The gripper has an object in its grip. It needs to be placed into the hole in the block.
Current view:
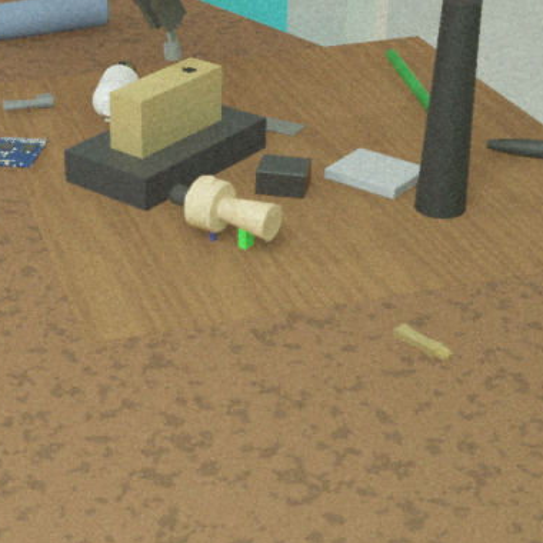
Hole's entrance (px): (189, 69)
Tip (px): (174, 59)
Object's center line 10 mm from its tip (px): (172, 41)
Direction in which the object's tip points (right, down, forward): [0.16, 0.91, 0.38]
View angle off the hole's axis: 69.7 degrees
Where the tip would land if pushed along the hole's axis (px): (175, 72)
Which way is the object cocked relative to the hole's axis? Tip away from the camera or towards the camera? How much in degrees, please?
7.1 degrees towards
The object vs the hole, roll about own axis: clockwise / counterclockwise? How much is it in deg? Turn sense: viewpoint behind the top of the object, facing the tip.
Hard to tell from this view: probably between 4.0 degrees counterclockwise and 45.0 degrees counterclockwise. A closer look or another angle would help.
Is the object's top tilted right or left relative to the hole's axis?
Left
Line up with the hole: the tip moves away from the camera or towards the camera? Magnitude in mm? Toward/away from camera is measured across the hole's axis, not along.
Unclear from this view: probably between 2 mm away and 12 mm away. A closer look or another angle would help.
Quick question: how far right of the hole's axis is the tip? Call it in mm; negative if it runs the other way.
-8
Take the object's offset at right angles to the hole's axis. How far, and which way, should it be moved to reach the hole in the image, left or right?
8 mm right
